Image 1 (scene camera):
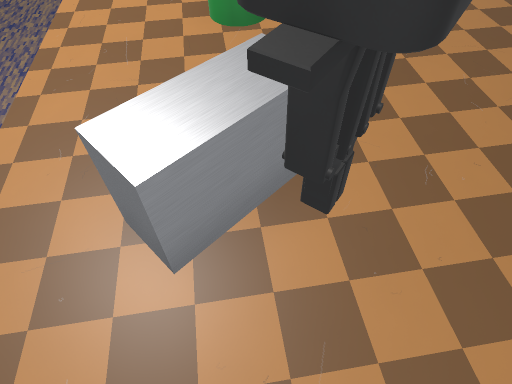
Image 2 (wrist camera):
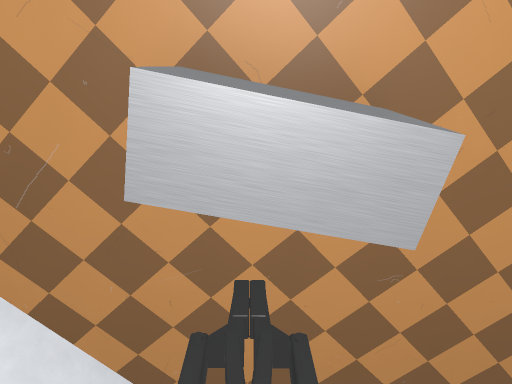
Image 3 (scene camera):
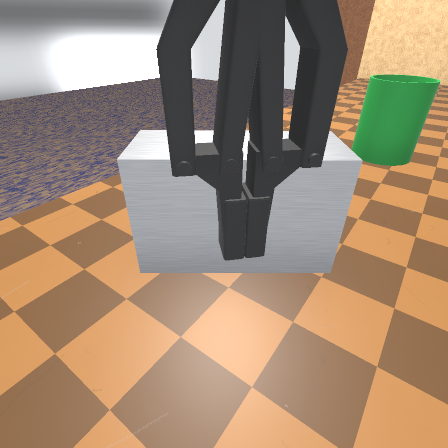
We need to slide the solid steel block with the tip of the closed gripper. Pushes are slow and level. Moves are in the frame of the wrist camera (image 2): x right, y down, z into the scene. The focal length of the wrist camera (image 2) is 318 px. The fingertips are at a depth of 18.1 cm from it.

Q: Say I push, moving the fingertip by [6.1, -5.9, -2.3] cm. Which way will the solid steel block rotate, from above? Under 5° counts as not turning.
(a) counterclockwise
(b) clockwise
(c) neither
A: a

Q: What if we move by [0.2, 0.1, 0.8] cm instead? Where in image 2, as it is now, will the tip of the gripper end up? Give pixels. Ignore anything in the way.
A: [253, 287]

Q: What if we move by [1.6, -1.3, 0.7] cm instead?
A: [276, 264]

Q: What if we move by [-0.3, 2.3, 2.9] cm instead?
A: [245, 312]

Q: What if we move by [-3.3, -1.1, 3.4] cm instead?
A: [201, 258]

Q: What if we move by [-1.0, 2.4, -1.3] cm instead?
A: [229, 342]

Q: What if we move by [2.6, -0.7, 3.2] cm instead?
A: [289, 264]

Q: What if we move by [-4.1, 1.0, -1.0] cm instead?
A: [173, 315]

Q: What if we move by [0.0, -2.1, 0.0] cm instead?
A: [249, 254]
